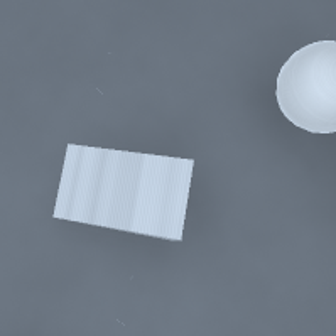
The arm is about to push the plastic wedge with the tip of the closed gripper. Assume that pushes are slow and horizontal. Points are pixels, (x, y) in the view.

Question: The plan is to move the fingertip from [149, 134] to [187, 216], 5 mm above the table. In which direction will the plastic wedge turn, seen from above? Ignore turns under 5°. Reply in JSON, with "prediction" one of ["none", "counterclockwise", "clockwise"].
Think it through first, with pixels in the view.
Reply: In the view, it goes mostly down.
The center of mass is at [137, 193].
The push's line passes right of the center of mass.
Pushing down, right of the center of mass, turns it clockwise.
Answer: {"prediction": "clockwise"}
